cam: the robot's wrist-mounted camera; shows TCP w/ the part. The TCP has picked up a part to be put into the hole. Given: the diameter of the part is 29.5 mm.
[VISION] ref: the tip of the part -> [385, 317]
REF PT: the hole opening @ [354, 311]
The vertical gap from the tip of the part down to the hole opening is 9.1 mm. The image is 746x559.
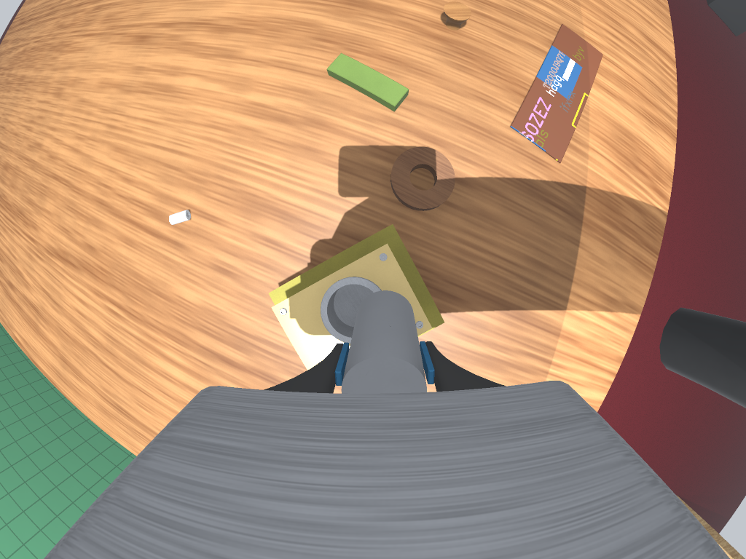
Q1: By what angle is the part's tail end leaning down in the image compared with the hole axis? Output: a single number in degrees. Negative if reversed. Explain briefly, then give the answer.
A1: Leading end at [385, 317]
50 mm back along its center line: [384, 371]
If it were straight, that would be at [386, 344]
The difference has a component of 28.5 px down in the image
At about 2.52 px/mm, that's 28.5 / 2.52 = 11.3 mm
Its tail end leans asin(11.3 / 50) = 13° that way, so its leading end points up in the image
=> 13
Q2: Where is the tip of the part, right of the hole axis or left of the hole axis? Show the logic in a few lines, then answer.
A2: Leading end at [385, 317], hole at [354, 311]
Gap along the axis ≈ 9.1 mm
Pushed straight in, it lands at [385, 313]
Its miss has a component of 31.2 px right
Scale that way ≈ 1.83 px/mm
Offset = 31.2 / 1.83 = 17.0 mm
=> right
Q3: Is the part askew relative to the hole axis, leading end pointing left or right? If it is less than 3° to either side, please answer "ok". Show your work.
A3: Leading end at [385, 317]
50 mm back along its center line: [384, 371]
If it were straight, that would be at [386, 344]
The difference has a component of 1.7 px left
At about 2.69 px/mm, that's 1.7 / 2.69 = 0.6 mm
Its tail end leans asin(0.6 / 50) = 1° that way, so its leading end points right
=> ok
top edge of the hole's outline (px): [353, 284]
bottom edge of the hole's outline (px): [354, 337]
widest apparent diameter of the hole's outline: 55 px
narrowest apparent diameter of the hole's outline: 53 px
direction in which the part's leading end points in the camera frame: [0.05, -0.30, 0.95]
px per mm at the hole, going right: 1.8
